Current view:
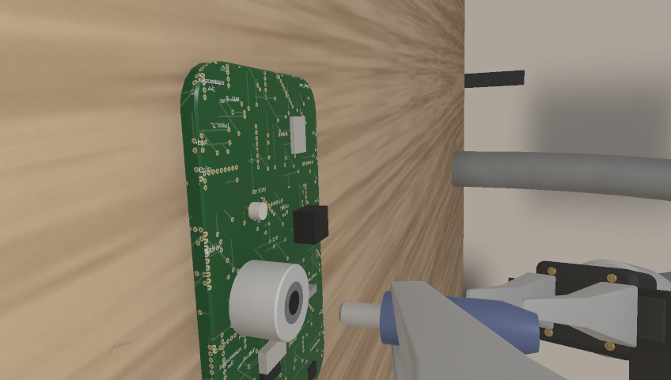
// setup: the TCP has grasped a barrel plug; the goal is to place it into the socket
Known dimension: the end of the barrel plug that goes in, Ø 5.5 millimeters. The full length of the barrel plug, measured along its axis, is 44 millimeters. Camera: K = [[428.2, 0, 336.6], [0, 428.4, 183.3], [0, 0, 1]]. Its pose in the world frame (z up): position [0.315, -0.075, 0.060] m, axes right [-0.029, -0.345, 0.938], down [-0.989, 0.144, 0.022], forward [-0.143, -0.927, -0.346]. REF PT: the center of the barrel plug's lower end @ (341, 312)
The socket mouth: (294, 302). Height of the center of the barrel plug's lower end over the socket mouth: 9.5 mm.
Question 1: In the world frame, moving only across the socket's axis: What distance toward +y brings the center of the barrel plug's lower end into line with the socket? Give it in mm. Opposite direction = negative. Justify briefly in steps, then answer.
Move toward the bottom of the picture ≈ -0.8 mm, along [-0.90, 0.44, 0.00]
Move further from the camera ≈ -7.4 mm, along [-0.44, -0.90, 0.00]
y: -0.8 × 0.44 + -7.4 × -0.9 = 6.3 mm
So: 6.3
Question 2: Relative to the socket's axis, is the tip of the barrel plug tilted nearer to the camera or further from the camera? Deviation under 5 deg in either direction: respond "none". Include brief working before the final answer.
If it were straight, the barrel plug would be seen about 72° from end-on
It's seen about 72° from end-on
Its back end leans 72 - 72 = 0°
So: none
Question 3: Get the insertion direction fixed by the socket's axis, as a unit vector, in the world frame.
[0.00, 0.00, -1.00]
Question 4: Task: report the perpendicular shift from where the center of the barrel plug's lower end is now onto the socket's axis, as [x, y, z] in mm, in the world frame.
[4.0, 6.3, 0.0]
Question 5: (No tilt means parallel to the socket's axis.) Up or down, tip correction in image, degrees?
Up 2°
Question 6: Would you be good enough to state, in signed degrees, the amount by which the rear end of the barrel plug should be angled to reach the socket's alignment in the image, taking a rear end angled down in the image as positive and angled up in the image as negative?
+2°
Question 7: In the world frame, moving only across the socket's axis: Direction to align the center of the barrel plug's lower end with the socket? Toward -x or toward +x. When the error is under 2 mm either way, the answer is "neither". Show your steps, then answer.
Move toward the bottom of the picture ≈ -0.8 mm, along [-0.90, 0.44, 0.00]
Move further from the camera ≈ -7.4 mm, along [-0.44, -0.90, 0.00]
x: -0.8 × -0.9 + -7.4 × -0.44 = 4.0 mm
So: +x
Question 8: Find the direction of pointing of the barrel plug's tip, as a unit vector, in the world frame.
[-0.02, 0.03, -1.00]
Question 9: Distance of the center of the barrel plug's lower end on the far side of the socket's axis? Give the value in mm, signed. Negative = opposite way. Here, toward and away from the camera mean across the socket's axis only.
7.4
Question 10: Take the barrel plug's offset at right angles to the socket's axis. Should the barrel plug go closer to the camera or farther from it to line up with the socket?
Closer
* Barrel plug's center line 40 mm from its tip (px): (518, 330)
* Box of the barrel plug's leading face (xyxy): [338, 304, 343, 320]
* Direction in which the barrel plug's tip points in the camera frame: [-0.95, 0.00, 0.32]
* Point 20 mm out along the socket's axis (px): (375, 313)
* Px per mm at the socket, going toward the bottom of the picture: 4.4
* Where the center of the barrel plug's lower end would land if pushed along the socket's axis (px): (305, 307)
